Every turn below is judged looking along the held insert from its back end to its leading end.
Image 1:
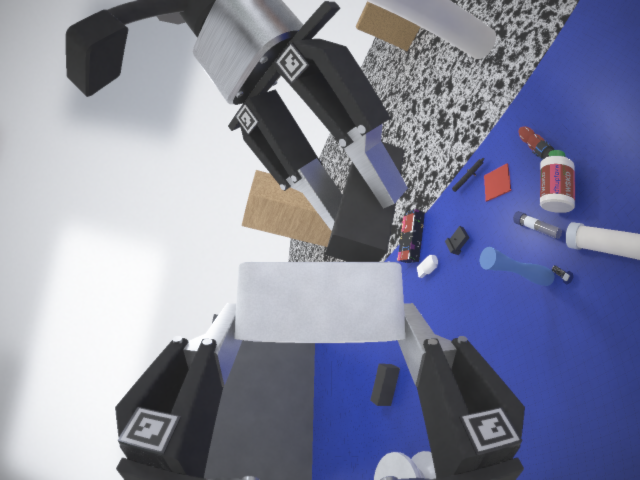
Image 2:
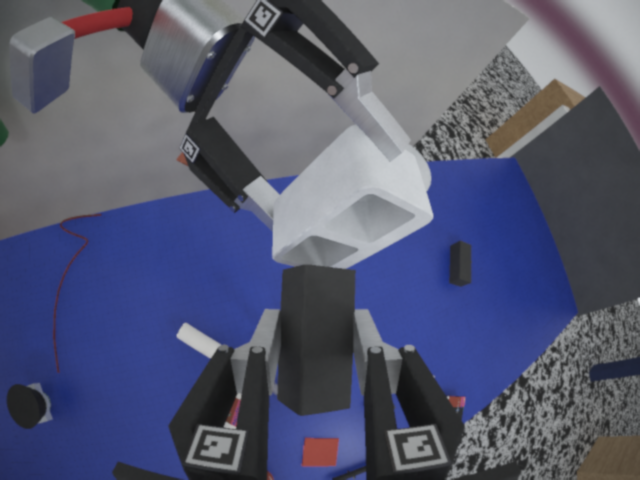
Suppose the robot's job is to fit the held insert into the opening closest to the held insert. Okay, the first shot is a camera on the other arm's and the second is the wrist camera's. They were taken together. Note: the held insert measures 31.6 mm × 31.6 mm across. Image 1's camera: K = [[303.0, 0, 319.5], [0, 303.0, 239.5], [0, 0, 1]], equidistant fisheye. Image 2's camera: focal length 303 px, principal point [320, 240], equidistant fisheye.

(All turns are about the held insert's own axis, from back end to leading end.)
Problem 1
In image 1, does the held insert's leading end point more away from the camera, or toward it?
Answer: Toward
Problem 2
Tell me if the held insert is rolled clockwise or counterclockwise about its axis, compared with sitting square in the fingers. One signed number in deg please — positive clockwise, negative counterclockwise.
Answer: 29
